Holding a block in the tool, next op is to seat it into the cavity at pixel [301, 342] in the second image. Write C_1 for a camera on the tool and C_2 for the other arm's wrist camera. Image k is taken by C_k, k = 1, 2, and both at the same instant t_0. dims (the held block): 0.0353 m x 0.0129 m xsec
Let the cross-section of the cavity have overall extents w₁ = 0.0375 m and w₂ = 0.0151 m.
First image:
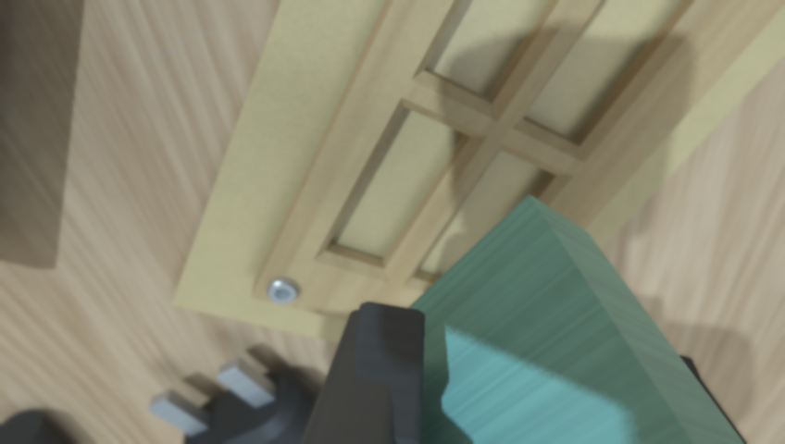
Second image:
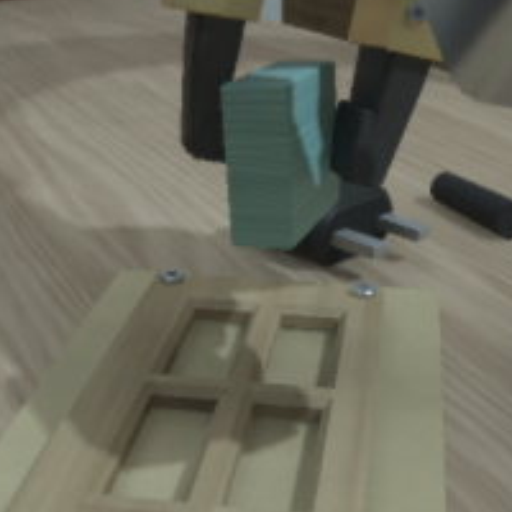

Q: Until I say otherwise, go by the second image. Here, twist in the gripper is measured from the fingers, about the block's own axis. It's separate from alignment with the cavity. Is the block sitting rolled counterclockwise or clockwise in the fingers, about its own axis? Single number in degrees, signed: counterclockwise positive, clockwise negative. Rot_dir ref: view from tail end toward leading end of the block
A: -29

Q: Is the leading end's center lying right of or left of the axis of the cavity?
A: Left

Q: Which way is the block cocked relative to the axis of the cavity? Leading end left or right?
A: Right

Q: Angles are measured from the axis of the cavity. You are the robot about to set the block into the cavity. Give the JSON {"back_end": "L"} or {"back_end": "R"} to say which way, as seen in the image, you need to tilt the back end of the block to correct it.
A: {"back_end": "R"}

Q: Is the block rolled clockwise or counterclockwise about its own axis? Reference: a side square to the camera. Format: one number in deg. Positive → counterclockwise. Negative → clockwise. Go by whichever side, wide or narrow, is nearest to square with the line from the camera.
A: -18

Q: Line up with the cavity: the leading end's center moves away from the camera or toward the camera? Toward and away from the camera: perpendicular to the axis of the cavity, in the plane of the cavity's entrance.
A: Away

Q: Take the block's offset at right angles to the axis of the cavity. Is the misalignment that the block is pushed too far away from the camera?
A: No

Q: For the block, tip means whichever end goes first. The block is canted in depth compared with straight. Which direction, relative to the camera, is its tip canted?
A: Toward the camera

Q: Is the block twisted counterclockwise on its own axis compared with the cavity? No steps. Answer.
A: No
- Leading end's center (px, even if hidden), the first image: (466, 292)
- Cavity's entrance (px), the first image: (394, 202)
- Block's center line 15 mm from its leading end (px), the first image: (502, 384)
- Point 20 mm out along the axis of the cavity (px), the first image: (409, 267)
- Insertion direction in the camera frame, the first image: [-0.13, -0.59, 0.80]
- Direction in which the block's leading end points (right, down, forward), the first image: [-0.18, -0.64, 0.75]
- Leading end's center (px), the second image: (289, 222)
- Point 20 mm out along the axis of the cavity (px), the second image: (304, 264)
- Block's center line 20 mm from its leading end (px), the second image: (284, 131)
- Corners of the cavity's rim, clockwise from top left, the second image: (281, 306), (339, 311), (326, 383), (258, 377)
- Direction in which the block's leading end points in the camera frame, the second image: [0.04, 0.88, 0.48]
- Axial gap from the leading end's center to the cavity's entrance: 32.7 mm
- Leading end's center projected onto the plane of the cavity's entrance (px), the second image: (285, 356)
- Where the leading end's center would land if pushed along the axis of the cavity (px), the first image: (425, 176)

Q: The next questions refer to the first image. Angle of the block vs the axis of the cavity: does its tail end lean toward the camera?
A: No

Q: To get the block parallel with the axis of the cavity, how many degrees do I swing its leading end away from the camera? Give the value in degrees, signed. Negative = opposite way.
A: 5
